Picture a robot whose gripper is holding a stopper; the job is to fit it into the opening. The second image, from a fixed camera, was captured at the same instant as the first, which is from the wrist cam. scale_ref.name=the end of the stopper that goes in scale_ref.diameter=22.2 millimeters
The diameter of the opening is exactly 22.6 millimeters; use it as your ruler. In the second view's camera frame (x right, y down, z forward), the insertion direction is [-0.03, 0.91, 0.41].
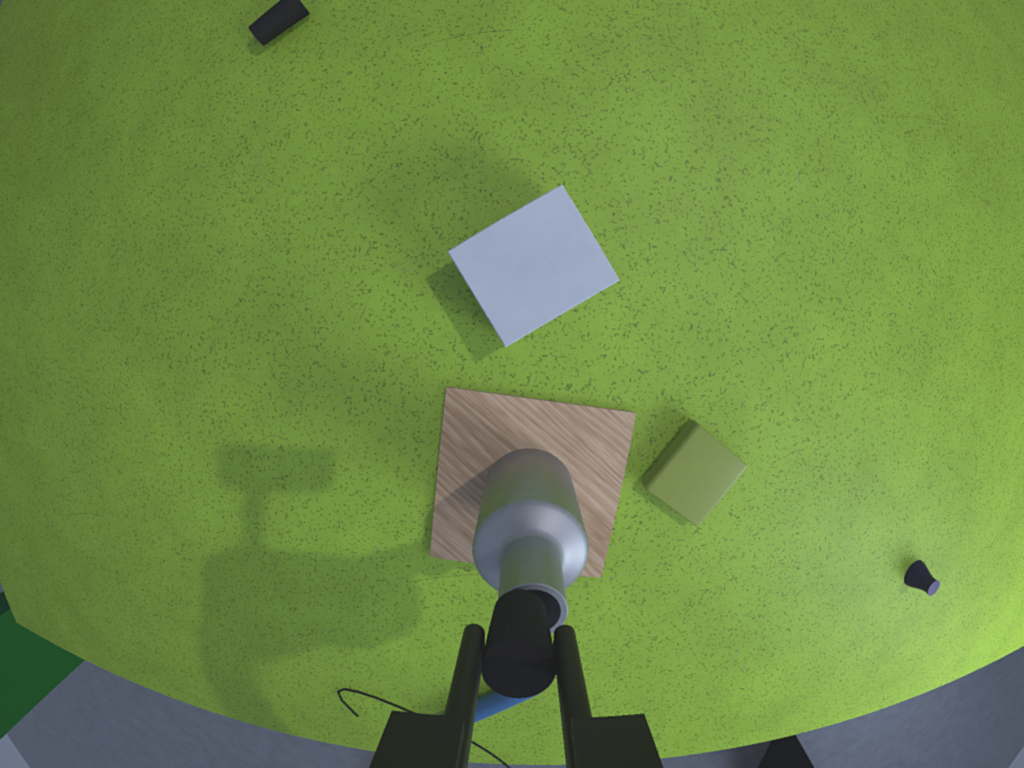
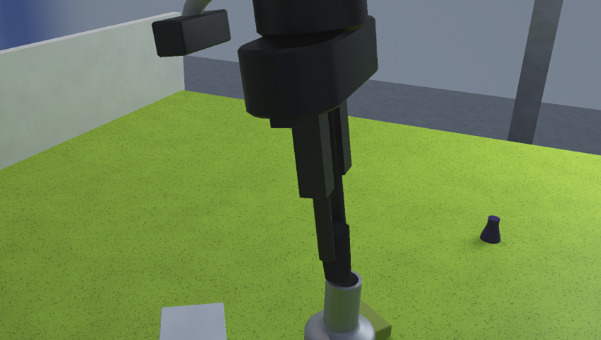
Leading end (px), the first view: (519, 612)
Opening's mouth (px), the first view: (532, 612)
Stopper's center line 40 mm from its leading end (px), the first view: (518, 669)
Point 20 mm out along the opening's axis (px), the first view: (533, 643)
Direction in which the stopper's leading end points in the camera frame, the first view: [0.02, -0.01, 1.00]
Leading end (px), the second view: (338, 275)
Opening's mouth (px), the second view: (343, 278)
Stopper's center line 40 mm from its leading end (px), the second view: (333, 228)
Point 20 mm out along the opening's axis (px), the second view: (345, 256)
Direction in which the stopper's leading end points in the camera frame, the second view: [0.11, 0.93, 0.36]
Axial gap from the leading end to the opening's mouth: 5.0 mm
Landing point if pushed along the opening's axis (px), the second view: (337, 280)
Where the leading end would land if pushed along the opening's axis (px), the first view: (519, 605)

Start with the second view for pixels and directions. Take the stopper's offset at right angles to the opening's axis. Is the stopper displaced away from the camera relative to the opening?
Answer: No

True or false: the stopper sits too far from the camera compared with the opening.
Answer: False

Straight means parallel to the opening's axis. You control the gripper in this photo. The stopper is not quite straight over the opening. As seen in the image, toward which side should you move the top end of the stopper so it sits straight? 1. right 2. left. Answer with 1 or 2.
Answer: 1

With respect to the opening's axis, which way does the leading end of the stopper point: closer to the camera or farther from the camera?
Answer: Closer

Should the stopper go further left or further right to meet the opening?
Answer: right

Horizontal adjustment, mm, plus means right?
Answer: 4.6 mm

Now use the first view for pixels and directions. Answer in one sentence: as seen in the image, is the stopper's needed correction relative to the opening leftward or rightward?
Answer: Its needed correction is rightward.
